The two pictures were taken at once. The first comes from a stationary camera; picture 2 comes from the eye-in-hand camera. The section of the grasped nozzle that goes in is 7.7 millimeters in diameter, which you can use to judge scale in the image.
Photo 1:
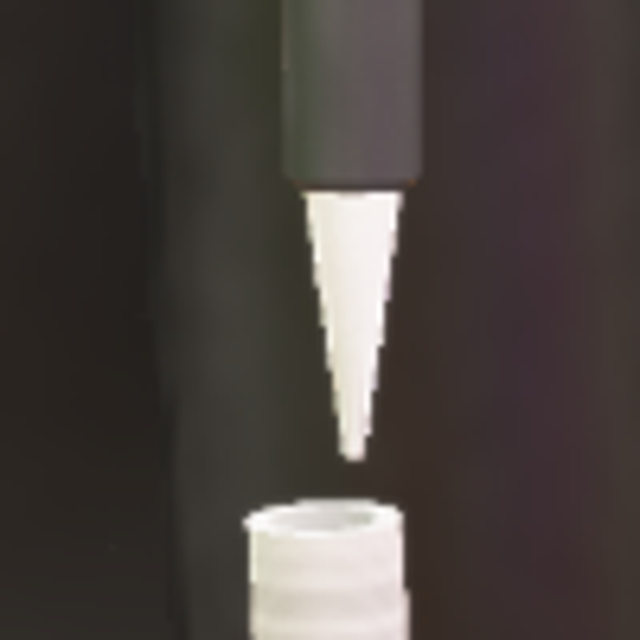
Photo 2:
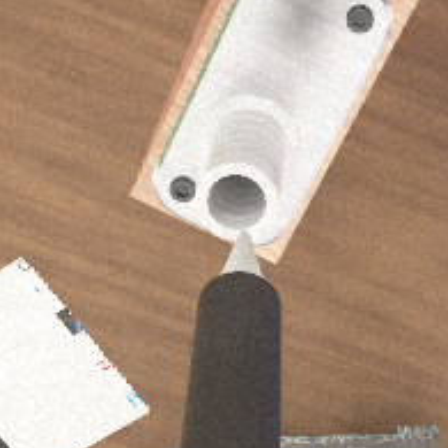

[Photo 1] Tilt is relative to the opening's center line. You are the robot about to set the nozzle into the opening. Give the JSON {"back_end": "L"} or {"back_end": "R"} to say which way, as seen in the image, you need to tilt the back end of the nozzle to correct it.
{"back_end": "L"}

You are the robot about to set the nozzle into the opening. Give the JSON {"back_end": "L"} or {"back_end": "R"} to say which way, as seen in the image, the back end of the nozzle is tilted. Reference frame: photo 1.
{"back_end": "R"}

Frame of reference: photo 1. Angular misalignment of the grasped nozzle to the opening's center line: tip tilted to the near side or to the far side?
near side

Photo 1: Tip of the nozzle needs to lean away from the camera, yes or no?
Yes

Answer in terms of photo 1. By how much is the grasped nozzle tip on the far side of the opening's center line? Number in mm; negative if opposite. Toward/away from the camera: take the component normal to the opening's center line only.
-2

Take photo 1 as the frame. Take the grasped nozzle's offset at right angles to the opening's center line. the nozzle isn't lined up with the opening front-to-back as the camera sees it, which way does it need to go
back, away from the camera
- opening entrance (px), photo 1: [323, 518]
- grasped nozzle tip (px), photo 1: [353, 455]
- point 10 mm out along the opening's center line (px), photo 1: [316, 400]
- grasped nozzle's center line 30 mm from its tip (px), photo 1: [352, 92]
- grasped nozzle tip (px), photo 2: [244, 235]
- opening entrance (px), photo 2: [236, 202]
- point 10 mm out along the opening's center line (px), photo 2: [230, 230]
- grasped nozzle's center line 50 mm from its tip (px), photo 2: [232, 416]
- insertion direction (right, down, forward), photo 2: [0.00, -0.50, 0.87]
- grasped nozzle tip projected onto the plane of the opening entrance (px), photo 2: [247, 219]
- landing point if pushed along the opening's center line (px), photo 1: [357, 521]

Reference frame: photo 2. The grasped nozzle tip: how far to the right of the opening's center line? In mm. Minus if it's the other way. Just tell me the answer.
2
